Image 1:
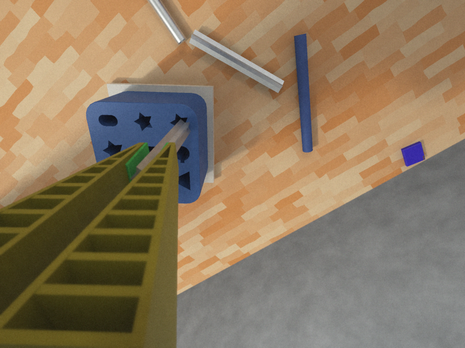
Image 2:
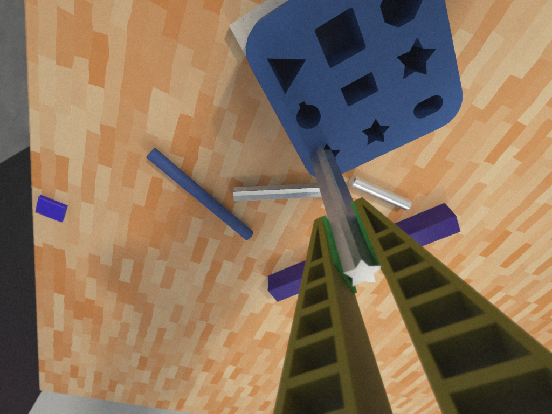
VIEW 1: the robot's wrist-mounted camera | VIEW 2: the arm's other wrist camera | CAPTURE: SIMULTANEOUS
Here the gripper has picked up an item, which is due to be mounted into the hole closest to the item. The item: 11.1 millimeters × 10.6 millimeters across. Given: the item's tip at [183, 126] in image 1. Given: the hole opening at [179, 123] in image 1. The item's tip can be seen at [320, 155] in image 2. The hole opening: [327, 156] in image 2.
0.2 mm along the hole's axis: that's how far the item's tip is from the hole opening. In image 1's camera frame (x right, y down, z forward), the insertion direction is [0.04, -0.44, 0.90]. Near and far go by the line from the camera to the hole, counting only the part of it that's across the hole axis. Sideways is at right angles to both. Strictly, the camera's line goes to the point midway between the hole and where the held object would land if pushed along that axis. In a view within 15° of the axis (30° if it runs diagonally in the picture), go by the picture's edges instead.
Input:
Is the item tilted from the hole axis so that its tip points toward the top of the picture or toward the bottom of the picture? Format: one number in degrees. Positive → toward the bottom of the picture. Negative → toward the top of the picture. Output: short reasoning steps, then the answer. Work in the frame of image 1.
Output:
Tip at [183, 126]
30 mm back along its center line: [173, 139]
If it were straight, that would be at [173, 140]
The difference has a component of 0.3 px toward the top of the picture
At about 1.57 px/mm, that's 0.3 / 1.57 = 0.2 mm
Its back end leans asin(0.2 / 30) = 0° that way
Answer: 0
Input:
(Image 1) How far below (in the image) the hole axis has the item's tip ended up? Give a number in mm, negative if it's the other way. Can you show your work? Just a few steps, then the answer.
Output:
Tip at [183, 126], hole at [179, 123]
Gap along the axis ≈ 0.2 mm
Pushed straight in, it lands at [184, 126]
Its miss has a component of 3.6 px toward the bottom of the picture
Scale that way ≈ 1.37 px/mm
Offset = 3.6 / 1.37 = 2.6 mm
Answer: 2.6
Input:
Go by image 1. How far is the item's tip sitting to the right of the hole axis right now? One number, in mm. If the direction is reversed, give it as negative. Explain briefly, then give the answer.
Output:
Tip at [183, 126], hole at [179, 123]
Gap along the axis ≈ 0.2 mm
Pushed straight in, it lands at [184, 126]
Its miss has a component of 3.8 px to the right
Scale that way ≈ 1.38 px/mm
Offset = 3.8 / 1.38 = 2.8 mm
Answer: 2.8
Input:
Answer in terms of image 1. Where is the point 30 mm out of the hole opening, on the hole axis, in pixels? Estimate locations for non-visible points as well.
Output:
[168, 135]
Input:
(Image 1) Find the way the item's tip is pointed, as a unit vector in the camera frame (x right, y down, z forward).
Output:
[0.04, -0.44, 0.90]
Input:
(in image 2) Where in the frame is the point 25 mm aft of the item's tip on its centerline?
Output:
[328, 178]
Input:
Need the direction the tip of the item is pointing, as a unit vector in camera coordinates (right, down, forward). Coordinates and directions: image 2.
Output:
[-0.03, -0.56, 0.83]
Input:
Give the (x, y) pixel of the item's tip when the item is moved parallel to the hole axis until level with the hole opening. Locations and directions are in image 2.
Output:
[320, 154]
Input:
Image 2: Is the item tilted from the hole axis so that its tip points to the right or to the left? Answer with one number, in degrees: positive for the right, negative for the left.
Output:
0
